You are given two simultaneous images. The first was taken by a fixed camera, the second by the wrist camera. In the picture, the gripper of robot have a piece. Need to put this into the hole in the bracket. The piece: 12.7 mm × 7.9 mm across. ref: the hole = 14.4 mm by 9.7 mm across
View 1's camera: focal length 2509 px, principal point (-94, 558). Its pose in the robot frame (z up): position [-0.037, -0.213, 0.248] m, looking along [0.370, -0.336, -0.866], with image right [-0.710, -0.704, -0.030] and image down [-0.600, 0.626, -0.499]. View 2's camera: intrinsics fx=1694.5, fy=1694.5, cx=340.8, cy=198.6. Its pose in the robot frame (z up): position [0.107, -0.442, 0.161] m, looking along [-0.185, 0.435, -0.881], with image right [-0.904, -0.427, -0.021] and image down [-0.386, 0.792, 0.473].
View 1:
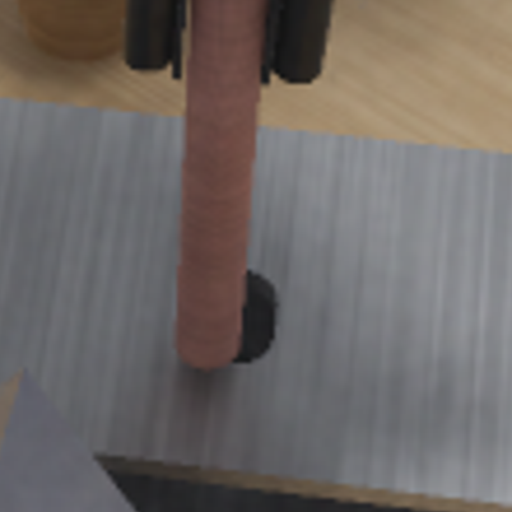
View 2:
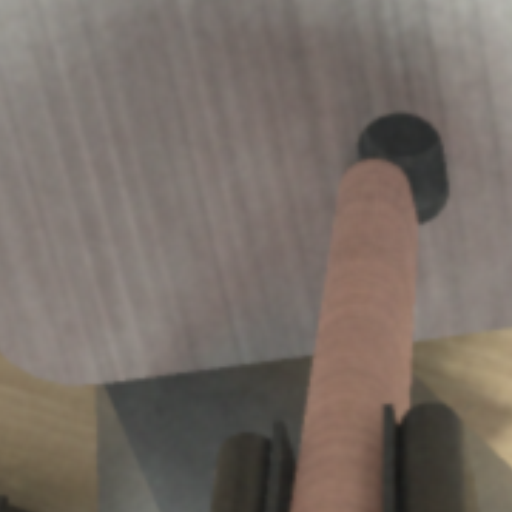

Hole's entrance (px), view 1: (237, 316)
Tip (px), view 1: (208, 328)
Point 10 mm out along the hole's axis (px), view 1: (244, 267)
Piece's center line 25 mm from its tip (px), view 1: (216, 195)
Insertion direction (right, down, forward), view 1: [0.03, 0.50, 0.87]
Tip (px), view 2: (379, 209)
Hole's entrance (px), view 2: (403, 170)
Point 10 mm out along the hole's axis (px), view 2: (404, 213)
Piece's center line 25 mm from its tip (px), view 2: (367, 324)
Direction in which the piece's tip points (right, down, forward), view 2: [0.07, -0.45, 0.89]
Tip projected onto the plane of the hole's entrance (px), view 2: (379, 202)
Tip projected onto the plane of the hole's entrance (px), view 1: (207, 336)
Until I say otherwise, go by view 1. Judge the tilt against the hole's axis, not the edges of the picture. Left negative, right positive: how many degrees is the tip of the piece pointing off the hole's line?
2.2°
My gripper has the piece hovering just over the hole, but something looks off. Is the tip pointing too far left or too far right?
Too far right.
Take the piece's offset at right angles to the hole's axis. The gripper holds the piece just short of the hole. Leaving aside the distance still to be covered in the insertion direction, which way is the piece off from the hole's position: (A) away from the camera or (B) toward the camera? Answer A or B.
B
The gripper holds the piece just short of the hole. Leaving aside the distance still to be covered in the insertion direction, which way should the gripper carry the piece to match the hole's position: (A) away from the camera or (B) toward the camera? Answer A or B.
A
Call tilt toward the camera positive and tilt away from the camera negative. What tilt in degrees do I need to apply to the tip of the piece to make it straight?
-1.8°
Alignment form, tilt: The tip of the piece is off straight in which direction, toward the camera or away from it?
The tip is off straight by 1.8° toward the camera.
